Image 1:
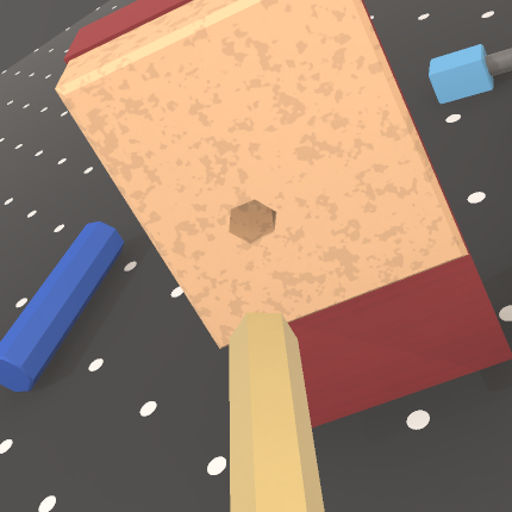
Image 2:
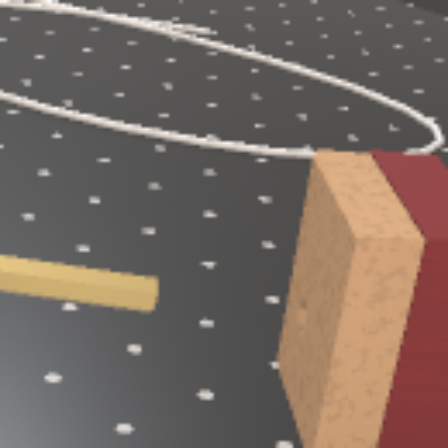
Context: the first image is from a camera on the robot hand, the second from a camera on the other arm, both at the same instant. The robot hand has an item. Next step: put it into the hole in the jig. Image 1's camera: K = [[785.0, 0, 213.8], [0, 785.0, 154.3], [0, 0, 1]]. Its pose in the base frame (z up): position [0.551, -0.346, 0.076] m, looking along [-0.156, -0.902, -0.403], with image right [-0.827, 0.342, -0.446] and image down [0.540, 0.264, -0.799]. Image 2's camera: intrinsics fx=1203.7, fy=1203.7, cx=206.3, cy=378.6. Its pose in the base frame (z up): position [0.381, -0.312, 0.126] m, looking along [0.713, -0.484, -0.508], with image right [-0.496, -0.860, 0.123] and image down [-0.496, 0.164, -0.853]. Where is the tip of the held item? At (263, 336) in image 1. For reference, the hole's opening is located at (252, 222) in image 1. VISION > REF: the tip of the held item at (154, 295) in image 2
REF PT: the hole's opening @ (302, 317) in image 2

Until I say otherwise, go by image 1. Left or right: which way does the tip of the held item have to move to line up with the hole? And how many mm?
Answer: 0.4 mm left
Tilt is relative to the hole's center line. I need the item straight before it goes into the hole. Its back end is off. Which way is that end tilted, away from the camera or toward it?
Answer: Toward the camera.
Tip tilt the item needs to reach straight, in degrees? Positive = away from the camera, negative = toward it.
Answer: -8°
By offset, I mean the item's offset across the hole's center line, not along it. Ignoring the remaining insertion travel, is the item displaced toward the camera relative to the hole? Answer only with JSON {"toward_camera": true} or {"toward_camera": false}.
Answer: {"toward_camera": true}
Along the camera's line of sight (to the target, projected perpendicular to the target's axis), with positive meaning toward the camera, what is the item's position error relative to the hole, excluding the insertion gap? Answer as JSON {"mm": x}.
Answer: {"mm": 4.3}
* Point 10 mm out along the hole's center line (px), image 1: (255, 266)
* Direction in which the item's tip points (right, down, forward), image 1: [0.01, -0.33, 0.94]
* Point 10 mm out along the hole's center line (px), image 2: (248, 314)
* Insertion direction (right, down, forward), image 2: [0.99, 0.05, 0.16]
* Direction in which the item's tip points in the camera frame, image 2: [0.95, 0.12, 0.28]
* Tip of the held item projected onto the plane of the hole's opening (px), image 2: (307, 304)
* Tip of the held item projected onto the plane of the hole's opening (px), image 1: (253, 193)
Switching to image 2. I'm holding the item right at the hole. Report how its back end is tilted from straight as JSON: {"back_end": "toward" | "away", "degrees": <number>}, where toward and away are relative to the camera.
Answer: {"back_end": "toward", "degrees": 6}
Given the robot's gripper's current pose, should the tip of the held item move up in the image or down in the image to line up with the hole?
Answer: Down
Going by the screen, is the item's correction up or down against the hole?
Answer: The correction is down on the screen.
